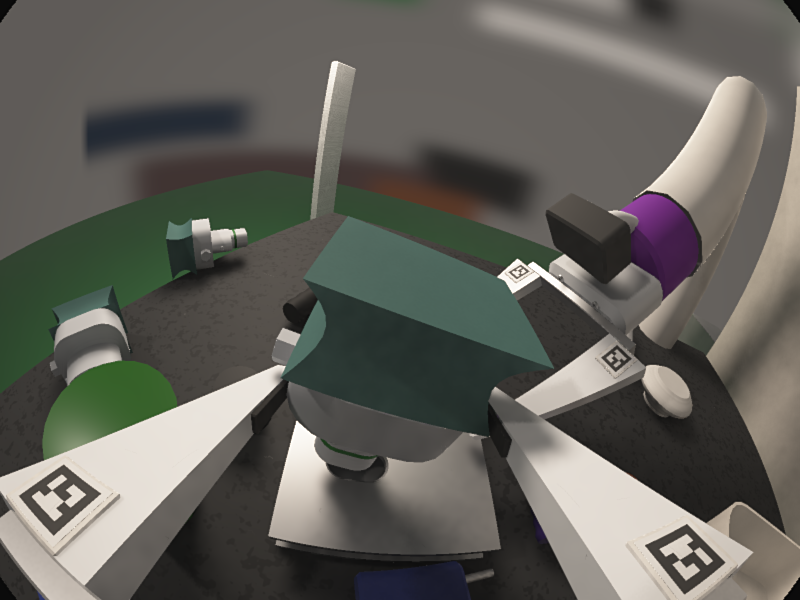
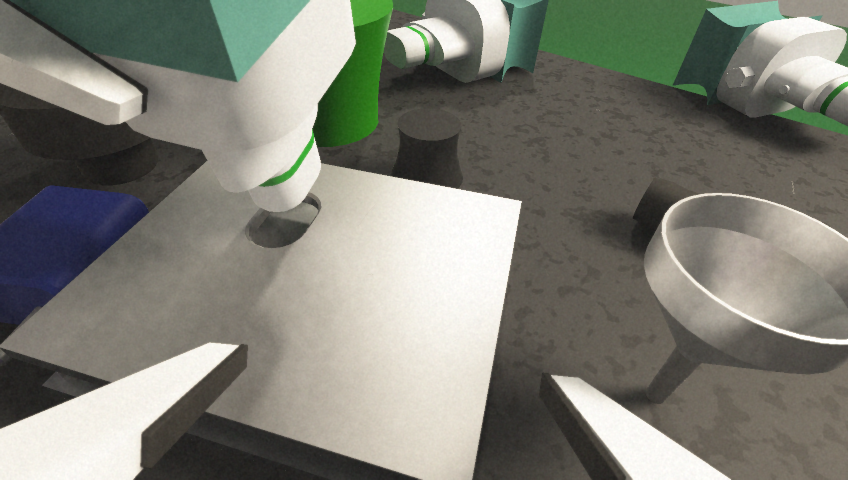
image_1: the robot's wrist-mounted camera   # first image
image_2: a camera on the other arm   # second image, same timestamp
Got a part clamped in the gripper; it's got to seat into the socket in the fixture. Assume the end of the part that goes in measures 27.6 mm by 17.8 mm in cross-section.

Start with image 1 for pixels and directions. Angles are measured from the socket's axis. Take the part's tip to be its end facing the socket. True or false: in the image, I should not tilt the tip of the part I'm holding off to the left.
True
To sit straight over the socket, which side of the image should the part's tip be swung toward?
Right
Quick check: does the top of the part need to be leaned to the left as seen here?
Yes.
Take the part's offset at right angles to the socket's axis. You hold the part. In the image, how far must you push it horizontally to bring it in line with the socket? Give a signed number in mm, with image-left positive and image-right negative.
-7 mm
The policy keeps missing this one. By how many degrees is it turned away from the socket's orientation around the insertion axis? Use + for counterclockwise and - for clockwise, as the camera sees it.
-2°
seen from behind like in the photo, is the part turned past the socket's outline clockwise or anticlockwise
clockwise
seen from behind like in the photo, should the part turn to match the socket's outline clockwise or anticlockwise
anticlockwise
